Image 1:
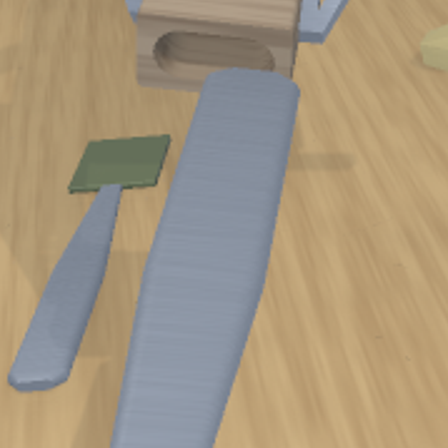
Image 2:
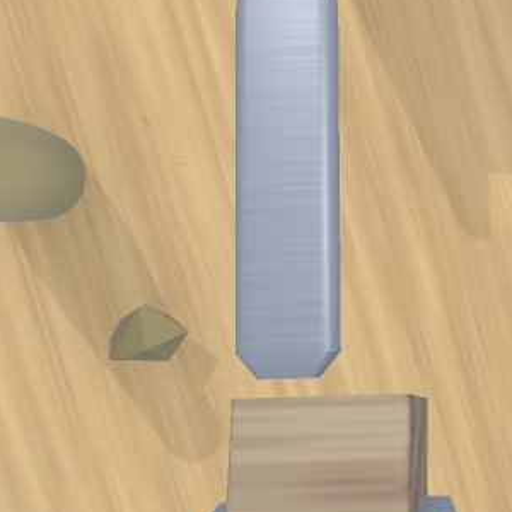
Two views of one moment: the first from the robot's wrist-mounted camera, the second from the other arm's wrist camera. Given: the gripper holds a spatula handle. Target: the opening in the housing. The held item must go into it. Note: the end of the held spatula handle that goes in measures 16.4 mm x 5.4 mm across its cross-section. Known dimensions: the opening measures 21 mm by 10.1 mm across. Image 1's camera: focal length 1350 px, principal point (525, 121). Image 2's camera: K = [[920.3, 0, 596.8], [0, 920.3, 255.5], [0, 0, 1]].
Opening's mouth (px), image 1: (214, 58)
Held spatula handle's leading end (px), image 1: (255, 77)
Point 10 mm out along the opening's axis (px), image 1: (205, 91)
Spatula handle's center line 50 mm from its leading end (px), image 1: (213, 241)
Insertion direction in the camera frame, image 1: [-0.04, -0.60, 0.80]
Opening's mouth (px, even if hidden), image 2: (334, 398)
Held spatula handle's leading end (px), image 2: (288, 378)
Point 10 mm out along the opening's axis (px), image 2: (336, 335)
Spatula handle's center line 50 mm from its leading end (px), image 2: (287, 67)
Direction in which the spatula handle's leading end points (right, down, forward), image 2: [0.03, 1.00, -0.08]
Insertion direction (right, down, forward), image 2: [0.03, 0.98, -0.20]
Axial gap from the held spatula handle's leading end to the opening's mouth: 3.5 mm
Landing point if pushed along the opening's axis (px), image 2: (287, 400)
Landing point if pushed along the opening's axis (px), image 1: (257, 66)
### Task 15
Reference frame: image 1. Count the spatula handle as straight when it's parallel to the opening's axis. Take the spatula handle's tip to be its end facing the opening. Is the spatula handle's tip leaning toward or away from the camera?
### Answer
It's leaning away from the camera.
